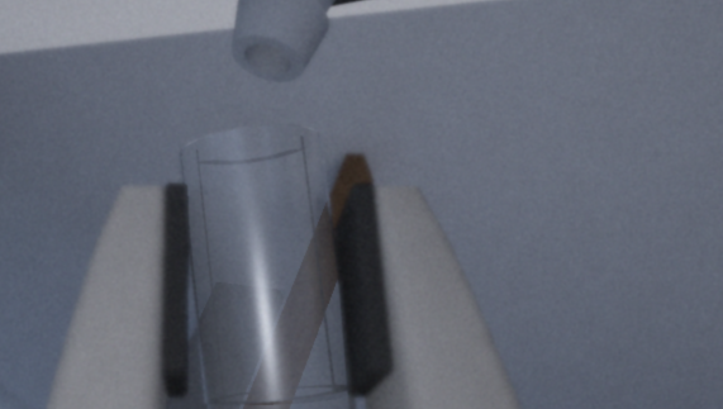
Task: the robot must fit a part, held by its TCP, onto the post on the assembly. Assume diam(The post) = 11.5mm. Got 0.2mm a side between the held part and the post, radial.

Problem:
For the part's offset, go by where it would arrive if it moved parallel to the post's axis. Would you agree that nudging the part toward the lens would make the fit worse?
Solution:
Yes
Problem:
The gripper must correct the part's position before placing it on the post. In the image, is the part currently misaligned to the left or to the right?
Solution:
To the right
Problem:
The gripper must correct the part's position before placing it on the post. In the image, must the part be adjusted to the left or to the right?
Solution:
To the left
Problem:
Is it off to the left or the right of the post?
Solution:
right
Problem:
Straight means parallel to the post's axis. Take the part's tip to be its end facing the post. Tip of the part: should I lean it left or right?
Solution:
Right.
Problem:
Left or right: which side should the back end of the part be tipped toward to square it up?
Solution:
Left
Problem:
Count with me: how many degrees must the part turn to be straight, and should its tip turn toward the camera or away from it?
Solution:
8.4 degrees, away from the camera.
